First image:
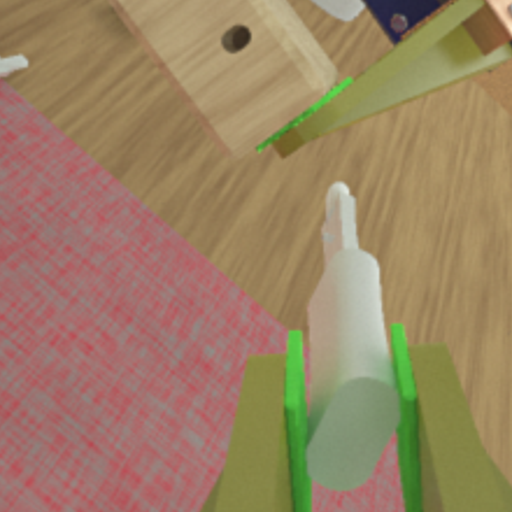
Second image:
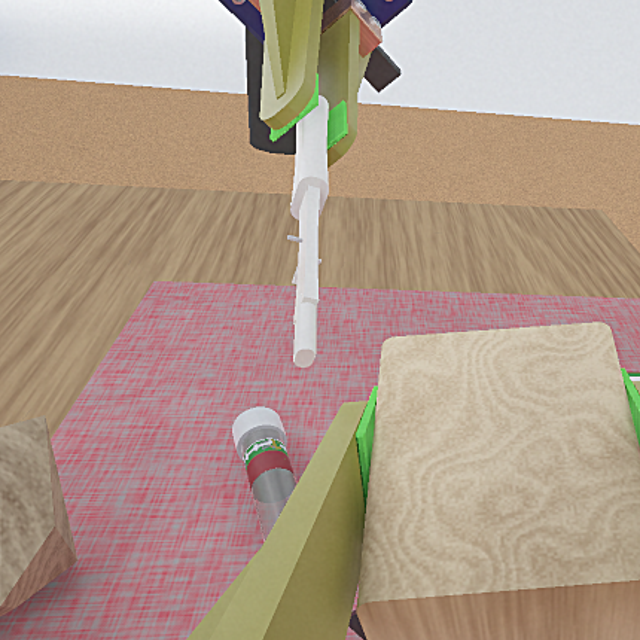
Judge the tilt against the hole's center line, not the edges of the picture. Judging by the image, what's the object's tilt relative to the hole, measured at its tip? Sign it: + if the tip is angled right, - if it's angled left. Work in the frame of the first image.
-4°
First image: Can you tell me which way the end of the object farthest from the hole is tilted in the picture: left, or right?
Right
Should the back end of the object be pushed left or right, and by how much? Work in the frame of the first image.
Left, 4°
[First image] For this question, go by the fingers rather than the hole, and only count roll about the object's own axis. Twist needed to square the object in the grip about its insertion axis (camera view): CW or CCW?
CCW
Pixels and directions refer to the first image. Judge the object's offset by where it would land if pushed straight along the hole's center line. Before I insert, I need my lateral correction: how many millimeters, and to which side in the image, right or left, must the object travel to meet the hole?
18.4 mm, left
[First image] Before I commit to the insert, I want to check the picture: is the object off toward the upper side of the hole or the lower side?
It's off toward the lower side in the picture.
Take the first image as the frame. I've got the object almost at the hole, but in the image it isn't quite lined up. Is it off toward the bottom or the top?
bottom
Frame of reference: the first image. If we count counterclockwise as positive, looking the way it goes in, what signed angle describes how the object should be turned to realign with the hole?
-28°
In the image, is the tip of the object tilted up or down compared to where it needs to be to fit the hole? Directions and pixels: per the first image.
up
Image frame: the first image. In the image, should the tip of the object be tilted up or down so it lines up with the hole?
down
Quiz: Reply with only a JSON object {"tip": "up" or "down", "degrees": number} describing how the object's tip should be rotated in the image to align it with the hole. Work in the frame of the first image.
{"tip": "down", "degrees": 6}
